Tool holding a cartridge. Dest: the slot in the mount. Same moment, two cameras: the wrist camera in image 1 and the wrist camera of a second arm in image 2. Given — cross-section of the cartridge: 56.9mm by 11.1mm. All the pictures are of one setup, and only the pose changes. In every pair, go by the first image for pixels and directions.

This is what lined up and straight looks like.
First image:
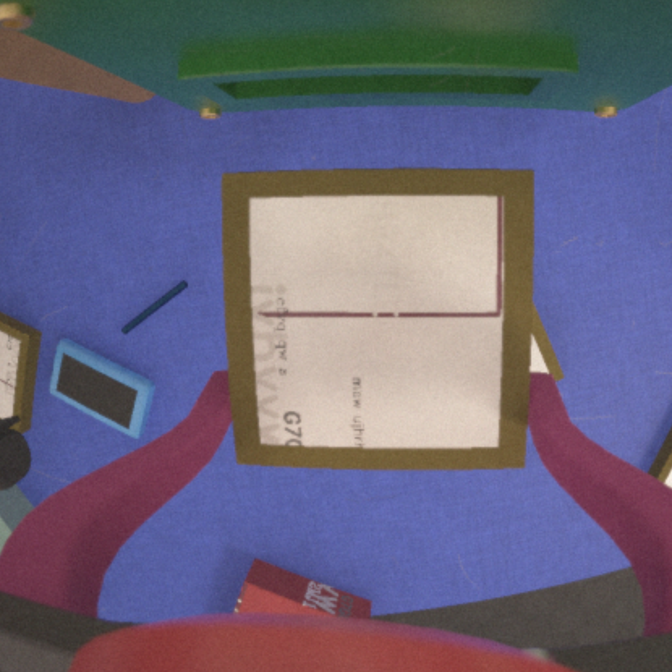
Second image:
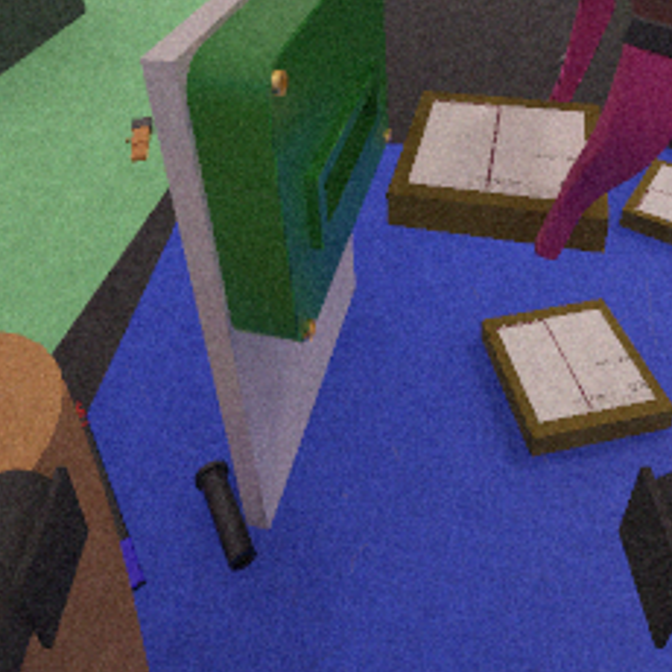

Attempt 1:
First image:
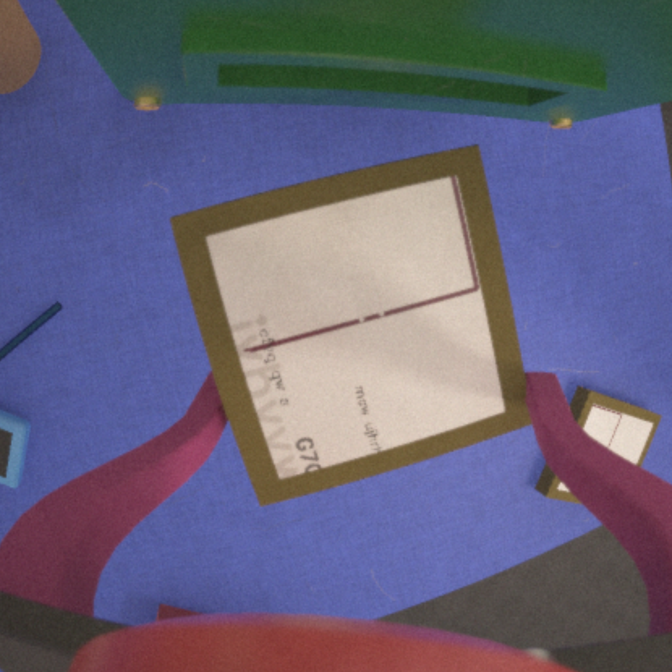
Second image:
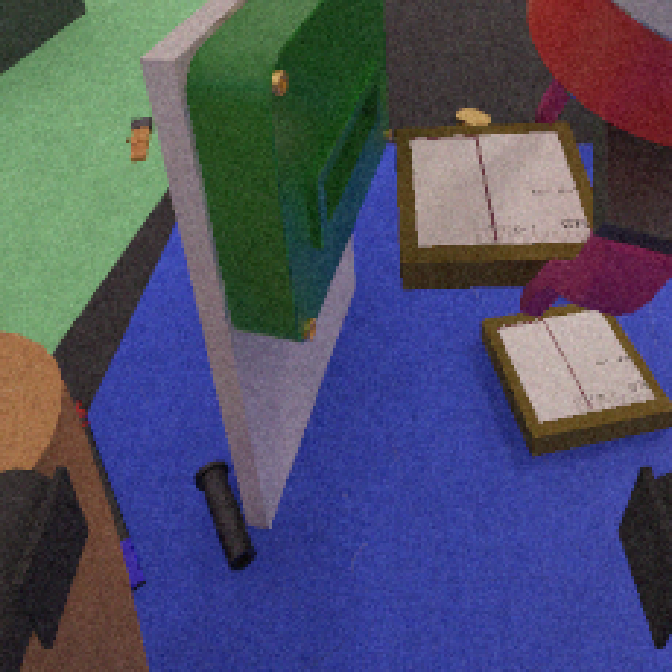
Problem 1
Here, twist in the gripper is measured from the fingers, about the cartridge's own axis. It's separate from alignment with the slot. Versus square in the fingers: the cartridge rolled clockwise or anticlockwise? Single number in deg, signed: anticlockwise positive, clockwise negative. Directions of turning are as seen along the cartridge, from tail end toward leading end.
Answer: -14
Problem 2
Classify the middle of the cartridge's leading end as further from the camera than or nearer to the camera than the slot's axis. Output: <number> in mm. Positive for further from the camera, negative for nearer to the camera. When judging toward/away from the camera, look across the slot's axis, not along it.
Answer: +9
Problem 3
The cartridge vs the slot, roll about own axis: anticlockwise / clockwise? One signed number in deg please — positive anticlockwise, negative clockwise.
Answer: +7
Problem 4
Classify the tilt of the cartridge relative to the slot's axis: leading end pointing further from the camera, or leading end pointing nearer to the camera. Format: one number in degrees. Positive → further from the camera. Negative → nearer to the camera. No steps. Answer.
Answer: -3
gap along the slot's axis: 16 mm
